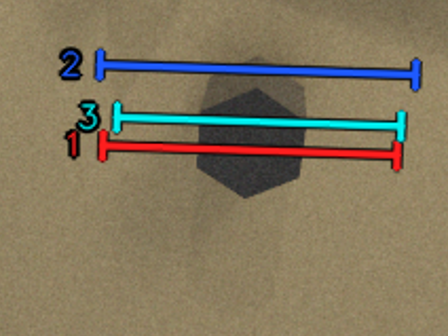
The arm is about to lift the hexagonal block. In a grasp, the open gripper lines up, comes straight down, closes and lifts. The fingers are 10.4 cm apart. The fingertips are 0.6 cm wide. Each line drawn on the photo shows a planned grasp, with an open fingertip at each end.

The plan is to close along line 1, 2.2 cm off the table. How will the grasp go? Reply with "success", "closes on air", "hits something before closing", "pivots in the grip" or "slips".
success
